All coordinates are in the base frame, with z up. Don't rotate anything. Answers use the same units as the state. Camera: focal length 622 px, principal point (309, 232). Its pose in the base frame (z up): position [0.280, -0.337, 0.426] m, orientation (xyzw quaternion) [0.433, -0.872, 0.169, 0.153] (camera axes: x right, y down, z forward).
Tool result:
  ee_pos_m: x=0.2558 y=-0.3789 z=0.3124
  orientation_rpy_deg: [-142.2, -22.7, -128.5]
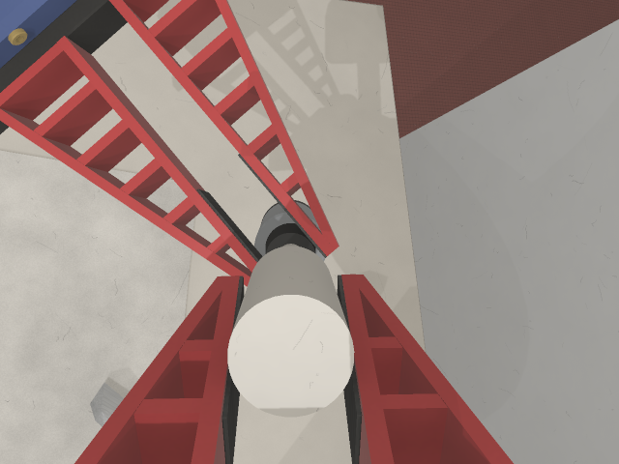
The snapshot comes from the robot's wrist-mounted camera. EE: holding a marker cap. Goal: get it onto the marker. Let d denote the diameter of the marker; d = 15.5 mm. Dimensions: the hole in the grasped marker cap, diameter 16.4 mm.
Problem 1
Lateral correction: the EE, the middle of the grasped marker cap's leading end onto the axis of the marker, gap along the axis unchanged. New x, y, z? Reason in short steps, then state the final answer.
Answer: Now at x=0.2558 y=-0.3789 z=0.3124
Move by x=0.0003 y=-0.0002 z=0.0001
x: 0.2558 + 0.0003 = 0.2561
y: -0.3789 - 0.0002 = -0.3791
z: 0.3124 + 0.0001 = 0.3125
So: x=0.2561 y=-0.3791 z=0.3125

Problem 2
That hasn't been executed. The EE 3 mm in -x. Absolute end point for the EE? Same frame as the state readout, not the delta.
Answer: x=0.2528 y=-0.3789 z=0.3124
